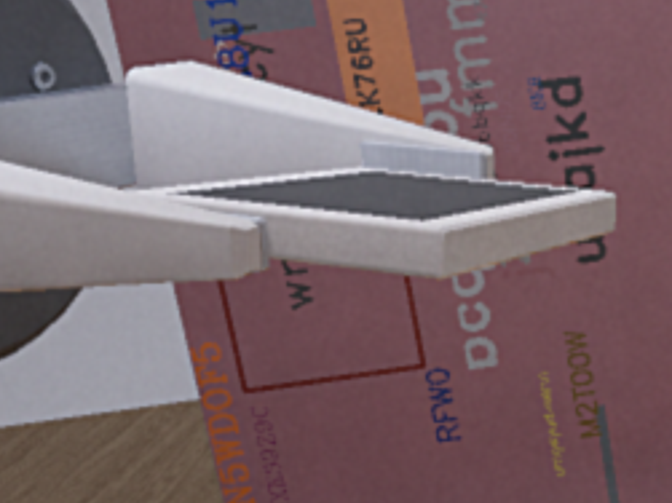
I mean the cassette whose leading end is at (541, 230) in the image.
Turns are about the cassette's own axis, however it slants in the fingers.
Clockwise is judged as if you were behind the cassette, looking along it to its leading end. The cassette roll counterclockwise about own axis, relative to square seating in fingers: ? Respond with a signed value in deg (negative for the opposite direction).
+6
